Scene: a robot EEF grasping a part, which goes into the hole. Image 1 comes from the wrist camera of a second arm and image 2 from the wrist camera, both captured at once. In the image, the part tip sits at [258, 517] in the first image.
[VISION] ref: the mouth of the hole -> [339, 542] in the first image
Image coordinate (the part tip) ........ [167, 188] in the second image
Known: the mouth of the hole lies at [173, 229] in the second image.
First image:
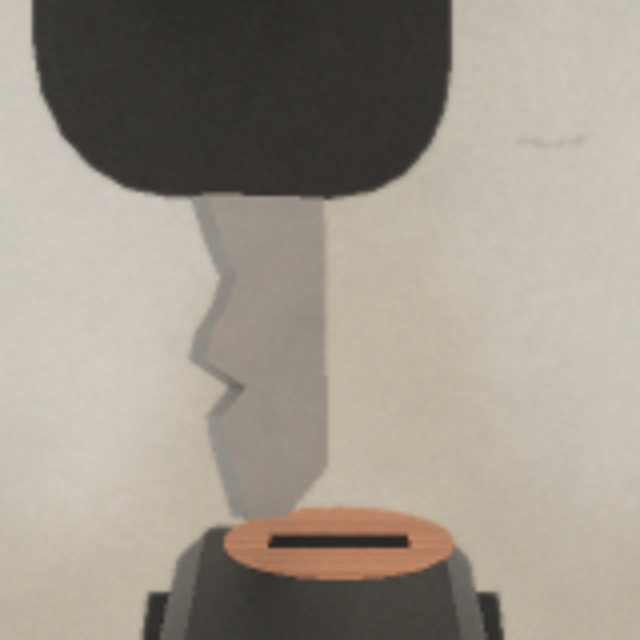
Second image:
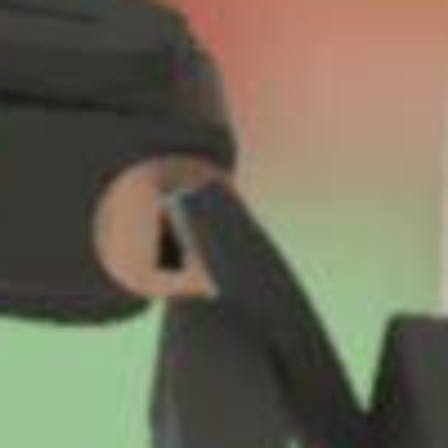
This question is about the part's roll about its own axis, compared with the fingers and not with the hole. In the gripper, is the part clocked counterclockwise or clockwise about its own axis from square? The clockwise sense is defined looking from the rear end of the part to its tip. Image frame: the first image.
Counterclockwise
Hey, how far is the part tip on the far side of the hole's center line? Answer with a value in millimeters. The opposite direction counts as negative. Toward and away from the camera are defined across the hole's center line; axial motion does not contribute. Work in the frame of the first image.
-1.1
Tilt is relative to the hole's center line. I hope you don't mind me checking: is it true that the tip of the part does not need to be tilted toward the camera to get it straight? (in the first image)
Yes
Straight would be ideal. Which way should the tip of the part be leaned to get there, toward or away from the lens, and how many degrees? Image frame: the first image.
Away from the lens, 13°
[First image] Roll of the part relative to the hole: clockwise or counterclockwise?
Counterclockwise
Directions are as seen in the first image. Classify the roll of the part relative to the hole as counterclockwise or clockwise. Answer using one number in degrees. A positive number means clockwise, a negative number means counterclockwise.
-28
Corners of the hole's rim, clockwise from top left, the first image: [269, 535], [408, 535], [410, 549], [268, 549]
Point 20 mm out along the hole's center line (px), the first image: [340, 216]
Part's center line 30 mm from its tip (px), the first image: [249, 9]
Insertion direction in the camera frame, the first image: [0.00, 0.93, 0.37]
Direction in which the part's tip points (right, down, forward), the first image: [0.01, 0.99, 0.15]
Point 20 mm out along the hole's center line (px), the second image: [188, 333]
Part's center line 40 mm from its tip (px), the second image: [327, 411]
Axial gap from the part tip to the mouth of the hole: 2.0 mm
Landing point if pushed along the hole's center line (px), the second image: [166, 179]
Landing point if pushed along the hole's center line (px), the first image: [259, 547]
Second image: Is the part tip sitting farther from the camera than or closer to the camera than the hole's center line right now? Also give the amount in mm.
Closer, 5.1 mm
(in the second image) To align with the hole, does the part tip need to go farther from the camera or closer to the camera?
Farther
